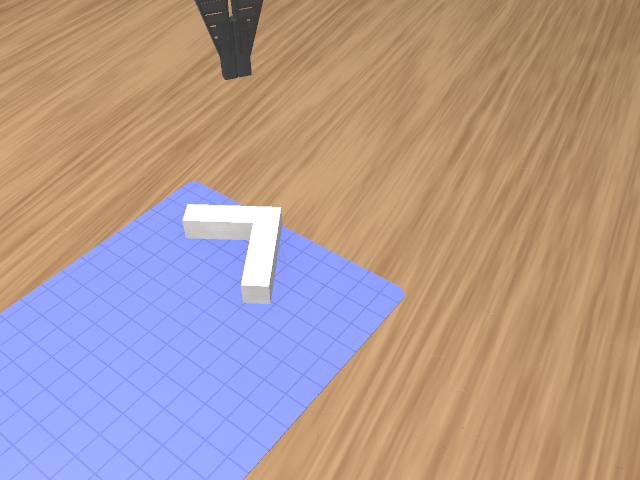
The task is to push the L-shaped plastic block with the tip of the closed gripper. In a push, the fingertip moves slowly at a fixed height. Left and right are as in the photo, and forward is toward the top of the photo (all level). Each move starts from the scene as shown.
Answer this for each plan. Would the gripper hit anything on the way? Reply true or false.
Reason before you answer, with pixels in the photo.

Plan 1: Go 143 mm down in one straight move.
Path of the gripper's tip: [237, 75] to [253, 228]
Height above the table: 138 mm to -5 mm
After 119 mm, a finger hits the L-shaped plastic block at [256, 208].
Answer: true

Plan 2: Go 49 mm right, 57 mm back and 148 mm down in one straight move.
Path of the gripper's tip: [237, 75] to [310, 282]
Height above the table: 138 mm to -10 mm
After 156 mm, a finger hits the table at [309, 273].
Answer: true
